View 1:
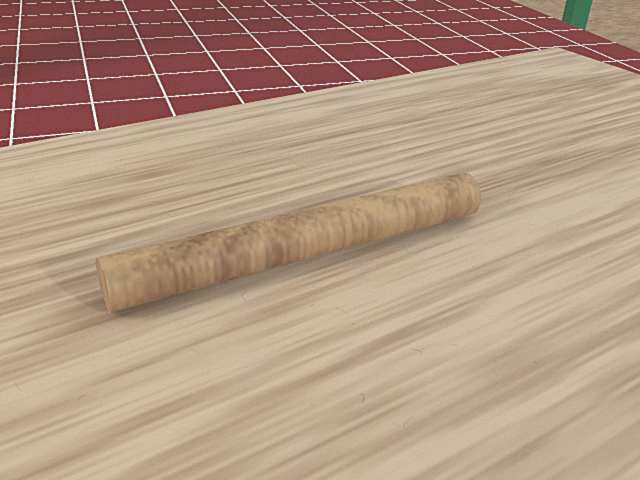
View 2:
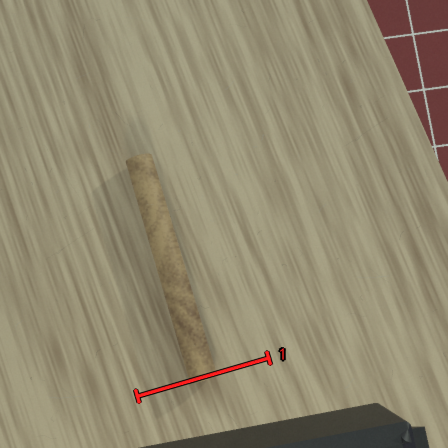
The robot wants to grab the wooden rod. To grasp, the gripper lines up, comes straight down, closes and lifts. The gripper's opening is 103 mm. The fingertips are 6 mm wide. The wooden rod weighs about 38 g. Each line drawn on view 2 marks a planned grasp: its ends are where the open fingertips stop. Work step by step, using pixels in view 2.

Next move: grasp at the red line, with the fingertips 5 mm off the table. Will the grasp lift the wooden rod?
Open fingertips: (137, 396) and (268, 358)
Way in: clear.
The fingers overlap it by 16 mm from their tips.
Width at the pads: 20 mm
Once gripped, the pads press on it head-on.
Weight: about 38 g
Center of mass: (170, 266), 88 mm horizontally from the middle of where it's gripped
The pads can hold that.
Answer: Yes
